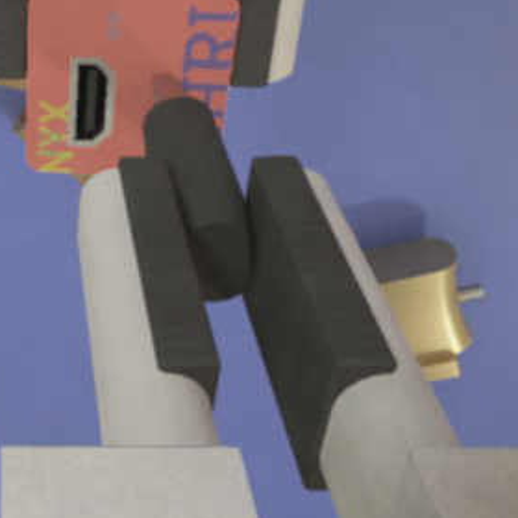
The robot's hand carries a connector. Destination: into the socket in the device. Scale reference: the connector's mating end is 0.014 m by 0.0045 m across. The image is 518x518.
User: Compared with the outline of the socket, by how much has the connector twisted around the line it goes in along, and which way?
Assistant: Anticlockwise, 8.4°.
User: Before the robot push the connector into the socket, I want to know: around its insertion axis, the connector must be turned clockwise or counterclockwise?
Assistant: Clockwise
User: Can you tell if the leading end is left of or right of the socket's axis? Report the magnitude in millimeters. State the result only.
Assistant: 12.0 mm right
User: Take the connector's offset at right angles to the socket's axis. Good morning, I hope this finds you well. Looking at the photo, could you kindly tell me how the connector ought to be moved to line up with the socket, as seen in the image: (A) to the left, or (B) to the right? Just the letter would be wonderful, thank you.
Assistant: A
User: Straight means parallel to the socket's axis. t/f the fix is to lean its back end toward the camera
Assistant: true
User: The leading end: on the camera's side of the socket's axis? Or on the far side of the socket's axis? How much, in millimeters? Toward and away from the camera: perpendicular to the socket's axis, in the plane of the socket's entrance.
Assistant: 2.1 mm to the far side
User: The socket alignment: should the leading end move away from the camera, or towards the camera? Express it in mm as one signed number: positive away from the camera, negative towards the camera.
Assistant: -2.1
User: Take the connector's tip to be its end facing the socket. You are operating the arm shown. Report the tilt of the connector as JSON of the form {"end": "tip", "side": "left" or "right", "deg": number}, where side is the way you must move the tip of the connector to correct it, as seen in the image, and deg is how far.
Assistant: {"end": "tip", "side": "right", "deg": 4.8}
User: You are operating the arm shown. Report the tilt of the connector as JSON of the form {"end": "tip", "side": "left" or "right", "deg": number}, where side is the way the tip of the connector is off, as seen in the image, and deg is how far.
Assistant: {"end": "tip", "side": "left", "deg": 4.8}
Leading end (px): (168, 109)
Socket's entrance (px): (91, 103)
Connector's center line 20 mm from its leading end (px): (192, 186)
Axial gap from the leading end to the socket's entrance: 0.5 mm
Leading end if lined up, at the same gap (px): (91, 105)
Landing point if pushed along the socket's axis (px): (167, 107)
